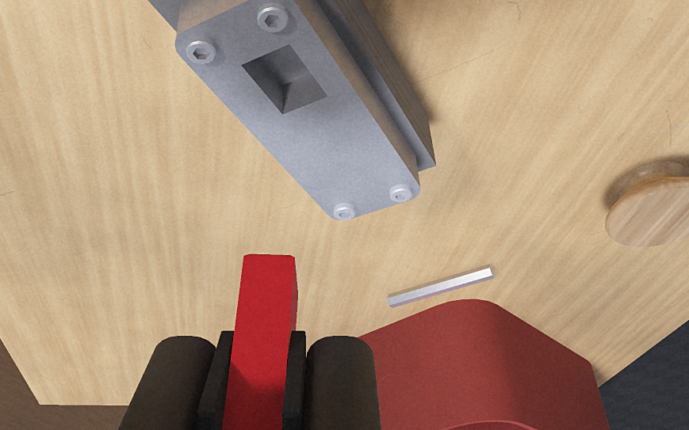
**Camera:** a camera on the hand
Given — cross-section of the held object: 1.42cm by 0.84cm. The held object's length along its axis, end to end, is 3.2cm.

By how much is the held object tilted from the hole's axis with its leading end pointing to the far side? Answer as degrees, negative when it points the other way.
-3
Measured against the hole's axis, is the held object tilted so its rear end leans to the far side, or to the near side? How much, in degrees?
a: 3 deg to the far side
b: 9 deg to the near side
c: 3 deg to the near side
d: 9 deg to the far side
a
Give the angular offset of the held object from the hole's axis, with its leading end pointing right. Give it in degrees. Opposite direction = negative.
4
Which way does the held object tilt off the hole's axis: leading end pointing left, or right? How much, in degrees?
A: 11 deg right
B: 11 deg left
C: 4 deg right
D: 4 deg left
C
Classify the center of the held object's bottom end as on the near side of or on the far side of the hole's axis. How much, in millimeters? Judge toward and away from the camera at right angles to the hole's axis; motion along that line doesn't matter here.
3.5 mm to the near side
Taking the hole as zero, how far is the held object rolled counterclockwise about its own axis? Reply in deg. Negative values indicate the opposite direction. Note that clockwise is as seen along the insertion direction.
-27
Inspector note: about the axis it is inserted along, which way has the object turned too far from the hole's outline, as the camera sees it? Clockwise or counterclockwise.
clockwise
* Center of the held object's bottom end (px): [272, 271]
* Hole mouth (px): [285, 81]
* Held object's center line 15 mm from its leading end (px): [264, 354]
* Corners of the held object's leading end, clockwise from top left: [249, 253], [290, 255], [293, 287], [256, 286]
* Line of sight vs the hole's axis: 44 deg
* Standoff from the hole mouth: 51.2 mm
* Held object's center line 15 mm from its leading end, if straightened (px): [271, 353]
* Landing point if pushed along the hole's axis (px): [275, 69]
